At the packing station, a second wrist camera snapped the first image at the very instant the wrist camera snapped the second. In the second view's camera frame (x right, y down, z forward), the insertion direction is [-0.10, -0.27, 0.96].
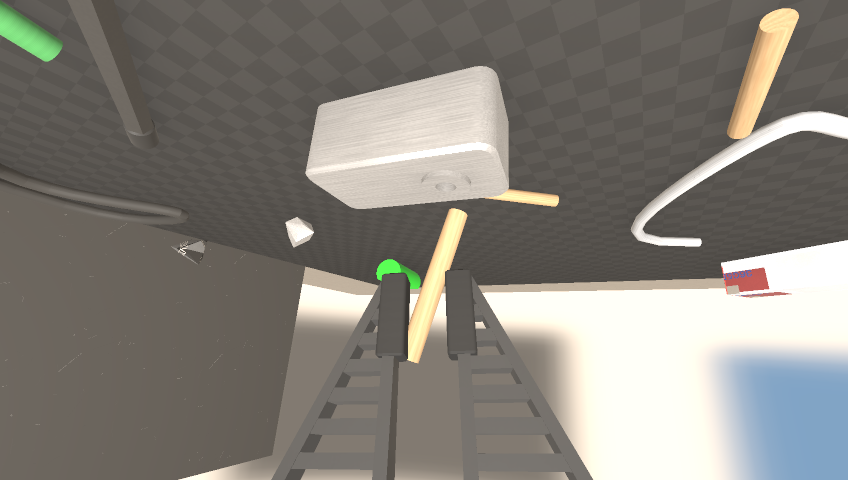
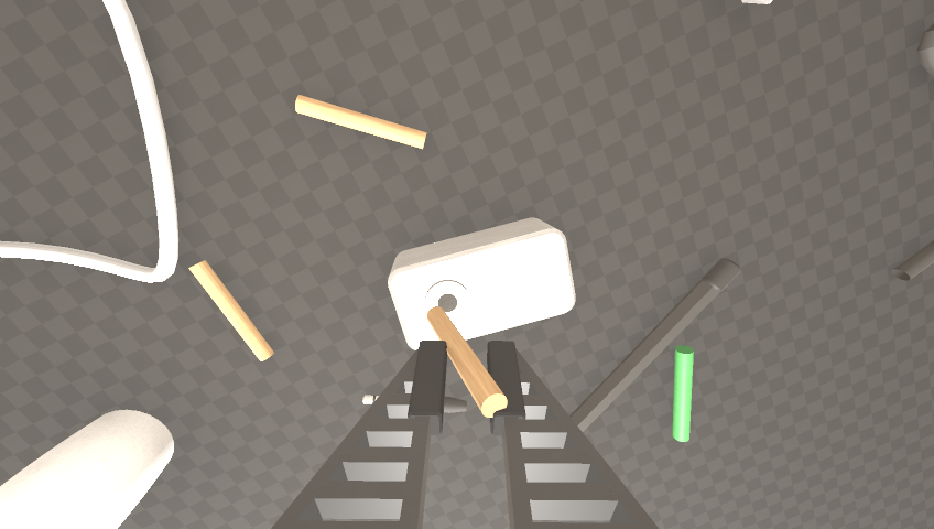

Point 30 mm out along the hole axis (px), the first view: (440, 283)

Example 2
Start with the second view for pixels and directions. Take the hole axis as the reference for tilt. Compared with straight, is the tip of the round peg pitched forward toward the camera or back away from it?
The tip is pitched forward toward the camera.

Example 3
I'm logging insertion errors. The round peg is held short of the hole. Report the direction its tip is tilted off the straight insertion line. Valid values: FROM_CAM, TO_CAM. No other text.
TO_CAM
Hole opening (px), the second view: (447, 302)
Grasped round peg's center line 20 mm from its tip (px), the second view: (456, 347)
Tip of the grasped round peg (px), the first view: (458, 213)
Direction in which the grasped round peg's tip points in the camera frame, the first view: [0.33, -0.90, 0.29]
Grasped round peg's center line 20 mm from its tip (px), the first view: (436, 275)
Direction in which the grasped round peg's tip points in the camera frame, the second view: [-0.35, -0.30, 0.89]
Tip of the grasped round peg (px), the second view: (435, 315)
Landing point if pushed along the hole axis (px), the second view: (435, 304)
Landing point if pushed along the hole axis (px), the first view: (459, 186)
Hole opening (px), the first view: (445, 187)

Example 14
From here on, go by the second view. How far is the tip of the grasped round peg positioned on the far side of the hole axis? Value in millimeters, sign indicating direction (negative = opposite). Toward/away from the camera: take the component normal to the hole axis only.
0.1
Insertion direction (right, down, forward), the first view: [0.07, -0.95, 0.29]
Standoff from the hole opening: 8.8 mm

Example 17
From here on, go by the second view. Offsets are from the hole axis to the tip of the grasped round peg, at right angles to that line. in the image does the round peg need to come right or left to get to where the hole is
right

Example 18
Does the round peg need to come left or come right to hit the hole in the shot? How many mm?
Right, 4.2 mm
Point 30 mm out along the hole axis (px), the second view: (453, 346)
